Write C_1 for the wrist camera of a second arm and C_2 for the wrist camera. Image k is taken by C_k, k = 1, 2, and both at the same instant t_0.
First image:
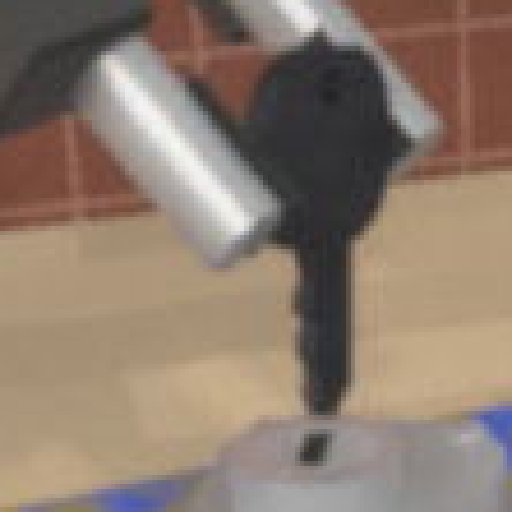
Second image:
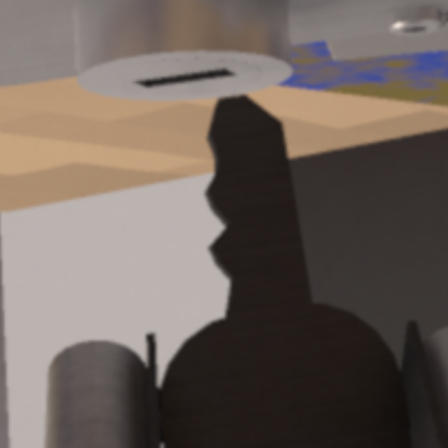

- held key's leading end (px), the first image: (322, 413)
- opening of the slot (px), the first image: (315, 448)
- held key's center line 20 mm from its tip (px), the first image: (321, 240)
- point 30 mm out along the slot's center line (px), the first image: (299, 190)
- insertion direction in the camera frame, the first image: [0.06, 0.87, 0.49]
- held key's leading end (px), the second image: (230, 99)
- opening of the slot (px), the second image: (184, 77)
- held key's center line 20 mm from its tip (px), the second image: (266, 318)
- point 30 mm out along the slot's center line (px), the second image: (200, 406)
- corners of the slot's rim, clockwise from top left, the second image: (132, 80), (225, 67), (237, 74), (146, 87)
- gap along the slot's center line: 2.4 mm
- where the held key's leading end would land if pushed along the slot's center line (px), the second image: (228, 72)
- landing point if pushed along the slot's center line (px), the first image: (324, 433)
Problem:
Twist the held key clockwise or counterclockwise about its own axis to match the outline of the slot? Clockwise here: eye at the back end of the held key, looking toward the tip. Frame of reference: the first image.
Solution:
counterclockwise
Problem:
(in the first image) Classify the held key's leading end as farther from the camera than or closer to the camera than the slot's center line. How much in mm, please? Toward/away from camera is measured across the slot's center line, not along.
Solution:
4.0 mm farther
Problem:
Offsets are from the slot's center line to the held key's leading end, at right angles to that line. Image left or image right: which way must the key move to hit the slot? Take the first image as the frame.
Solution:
Image left
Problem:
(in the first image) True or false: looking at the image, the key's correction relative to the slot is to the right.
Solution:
False
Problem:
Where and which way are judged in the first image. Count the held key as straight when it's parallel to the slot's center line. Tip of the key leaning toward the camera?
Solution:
Yes
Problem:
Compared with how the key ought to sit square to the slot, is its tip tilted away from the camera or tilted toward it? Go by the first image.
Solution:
Toward it
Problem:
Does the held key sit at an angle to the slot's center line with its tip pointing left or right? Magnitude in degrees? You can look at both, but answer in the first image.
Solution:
3° left
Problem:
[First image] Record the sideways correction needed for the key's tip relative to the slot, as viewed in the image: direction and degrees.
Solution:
Right, 3°
